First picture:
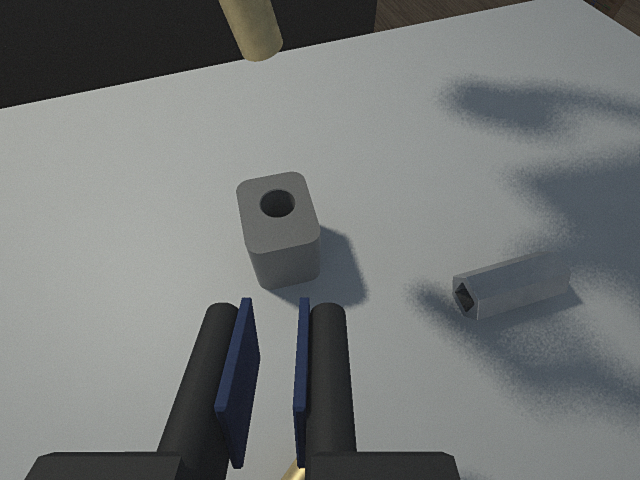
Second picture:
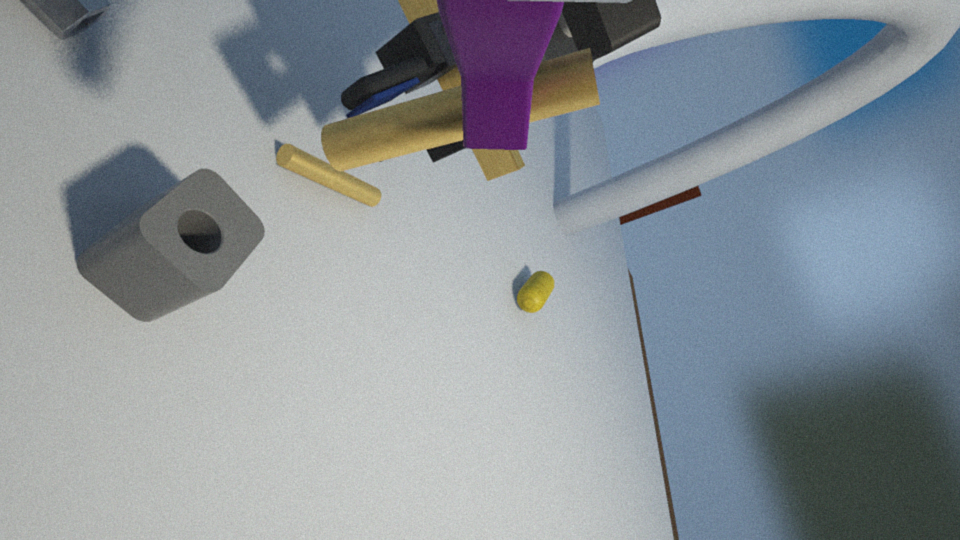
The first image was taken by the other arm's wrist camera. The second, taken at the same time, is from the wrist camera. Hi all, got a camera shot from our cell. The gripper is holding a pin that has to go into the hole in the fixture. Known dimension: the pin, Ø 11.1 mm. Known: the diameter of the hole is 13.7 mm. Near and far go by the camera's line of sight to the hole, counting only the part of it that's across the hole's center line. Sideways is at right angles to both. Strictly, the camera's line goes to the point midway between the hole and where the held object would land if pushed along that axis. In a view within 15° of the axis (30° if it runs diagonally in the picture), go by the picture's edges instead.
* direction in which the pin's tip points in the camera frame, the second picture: [-0.95, 0.17, 0.28]
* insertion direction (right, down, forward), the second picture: [-0.85, 0.31, 0.41]

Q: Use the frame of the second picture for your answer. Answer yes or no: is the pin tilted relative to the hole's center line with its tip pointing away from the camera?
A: no

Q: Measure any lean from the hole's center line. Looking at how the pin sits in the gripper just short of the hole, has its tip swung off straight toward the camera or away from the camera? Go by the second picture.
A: Its tip has swung 4.3° toward the camera.
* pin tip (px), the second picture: (334, 147)
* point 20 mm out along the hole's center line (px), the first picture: (271, 166)
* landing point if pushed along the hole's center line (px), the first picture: (282, 192)
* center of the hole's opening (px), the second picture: (201, 231)
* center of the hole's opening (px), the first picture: (277, 202)

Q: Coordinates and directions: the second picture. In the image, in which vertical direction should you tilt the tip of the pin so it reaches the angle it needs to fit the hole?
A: Down

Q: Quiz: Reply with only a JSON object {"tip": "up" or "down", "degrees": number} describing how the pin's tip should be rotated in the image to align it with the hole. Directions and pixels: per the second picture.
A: {"tip": "down", "degrees": 11.8}
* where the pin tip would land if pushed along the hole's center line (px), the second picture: (184, 232)
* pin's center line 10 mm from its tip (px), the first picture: (247, 7)
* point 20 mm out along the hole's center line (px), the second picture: (246, 206)

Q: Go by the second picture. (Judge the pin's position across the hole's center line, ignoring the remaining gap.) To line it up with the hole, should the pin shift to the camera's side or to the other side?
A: the other side

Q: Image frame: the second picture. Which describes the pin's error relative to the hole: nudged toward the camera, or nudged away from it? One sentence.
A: It's nudged toward the camera.
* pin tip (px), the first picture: (262, 47)

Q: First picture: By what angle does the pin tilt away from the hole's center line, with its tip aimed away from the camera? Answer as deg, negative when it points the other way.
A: 2.7

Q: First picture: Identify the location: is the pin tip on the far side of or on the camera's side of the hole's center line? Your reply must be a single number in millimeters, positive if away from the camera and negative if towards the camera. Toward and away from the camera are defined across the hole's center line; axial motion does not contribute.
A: 4.9

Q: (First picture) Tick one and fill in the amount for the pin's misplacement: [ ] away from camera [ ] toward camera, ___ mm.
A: Away from camera, 4.9 mm
